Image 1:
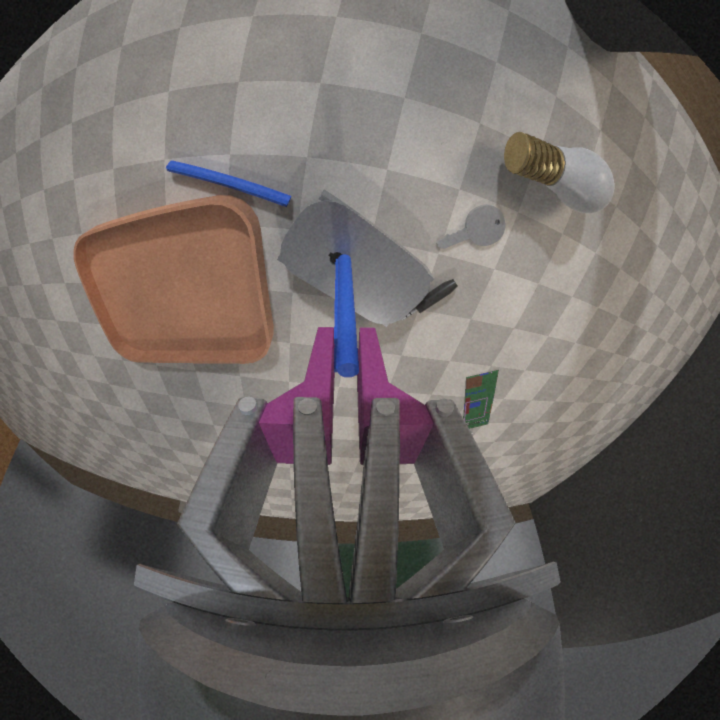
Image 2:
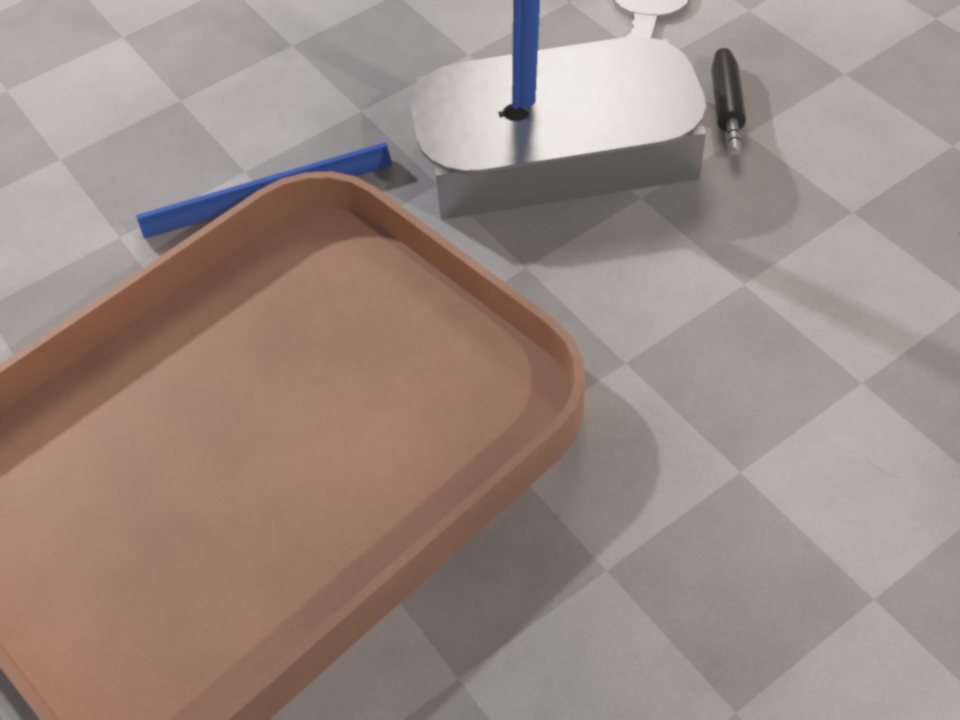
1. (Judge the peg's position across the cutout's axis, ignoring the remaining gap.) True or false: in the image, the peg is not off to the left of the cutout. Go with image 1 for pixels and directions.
True
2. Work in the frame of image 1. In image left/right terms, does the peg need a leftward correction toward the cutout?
Yes
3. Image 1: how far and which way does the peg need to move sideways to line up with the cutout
4 mm left
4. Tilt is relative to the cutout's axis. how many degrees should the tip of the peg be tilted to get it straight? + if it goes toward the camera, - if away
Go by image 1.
-3°
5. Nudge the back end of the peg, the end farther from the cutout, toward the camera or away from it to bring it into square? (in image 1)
Toward the camera
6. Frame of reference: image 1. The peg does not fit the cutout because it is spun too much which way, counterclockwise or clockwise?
counterclockwise
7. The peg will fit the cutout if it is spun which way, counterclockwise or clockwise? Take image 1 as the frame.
clockwise
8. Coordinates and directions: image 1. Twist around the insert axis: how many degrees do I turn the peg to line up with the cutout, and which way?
35°, clockwise
